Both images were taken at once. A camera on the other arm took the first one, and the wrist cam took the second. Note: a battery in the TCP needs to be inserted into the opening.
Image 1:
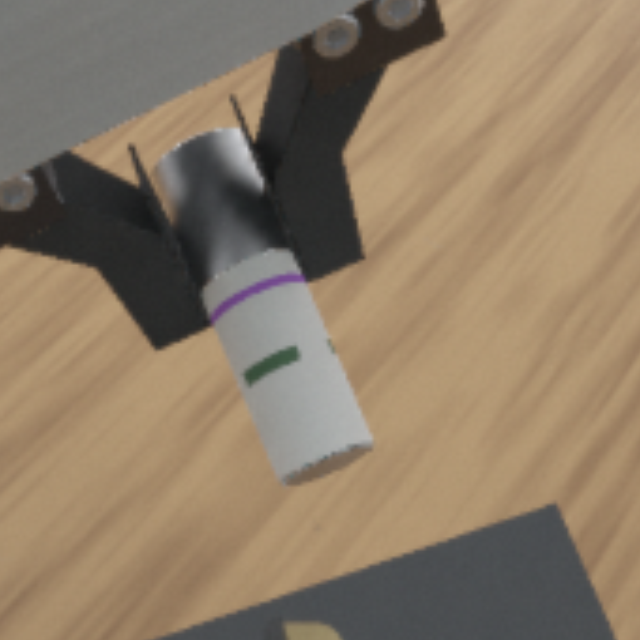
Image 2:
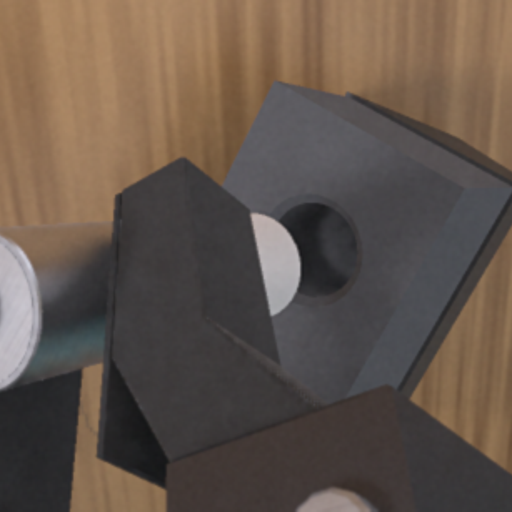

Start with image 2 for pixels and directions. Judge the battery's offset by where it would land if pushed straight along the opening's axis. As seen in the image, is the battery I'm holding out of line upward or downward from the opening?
downward
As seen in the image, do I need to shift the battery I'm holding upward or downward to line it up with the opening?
upward
